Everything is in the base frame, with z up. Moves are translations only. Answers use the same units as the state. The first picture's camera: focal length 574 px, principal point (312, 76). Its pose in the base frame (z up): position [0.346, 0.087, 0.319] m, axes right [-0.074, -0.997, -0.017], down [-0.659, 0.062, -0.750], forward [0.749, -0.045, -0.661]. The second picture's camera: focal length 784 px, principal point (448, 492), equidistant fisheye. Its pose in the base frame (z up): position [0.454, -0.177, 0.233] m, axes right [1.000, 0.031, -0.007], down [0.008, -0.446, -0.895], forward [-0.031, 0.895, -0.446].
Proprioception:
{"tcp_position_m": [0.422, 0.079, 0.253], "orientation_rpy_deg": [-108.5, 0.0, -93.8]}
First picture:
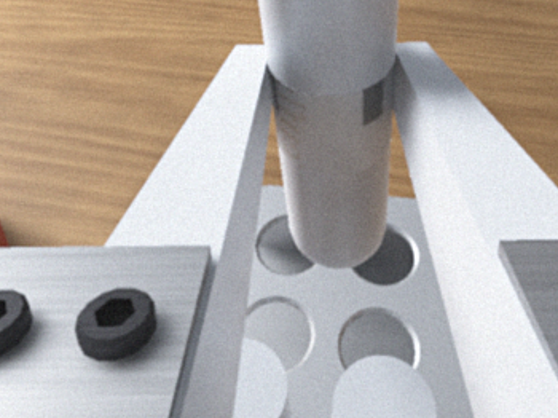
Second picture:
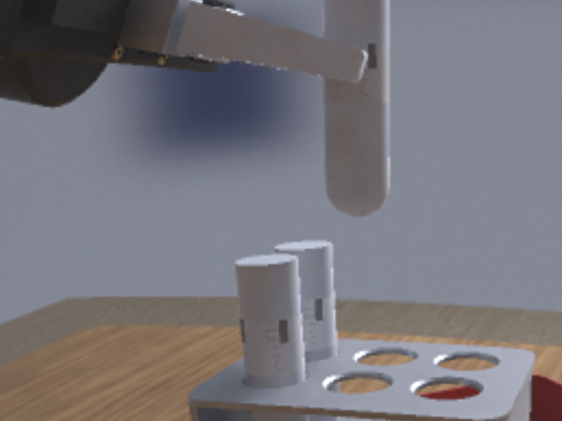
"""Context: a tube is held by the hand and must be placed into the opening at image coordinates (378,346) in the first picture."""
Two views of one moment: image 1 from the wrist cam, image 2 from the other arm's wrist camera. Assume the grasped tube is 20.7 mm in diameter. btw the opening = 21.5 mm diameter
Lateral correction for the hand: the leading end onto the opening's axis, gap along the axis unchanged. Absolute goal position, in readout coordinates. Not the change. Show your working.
Now at [0.422, 0.079, 0.253]
Move by [0.000, -0.012, 0.000]
x: 0.422 + 0.000 = 0.422
y: 0.079 - 0.012 = 0.067
z: 0.253 + 0.000 = 0.253
Answer: [0.422, 0.067, 0.253]

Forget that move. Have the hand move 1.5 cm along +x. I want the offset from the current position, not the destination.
[0.015, 0.000, 0.000]
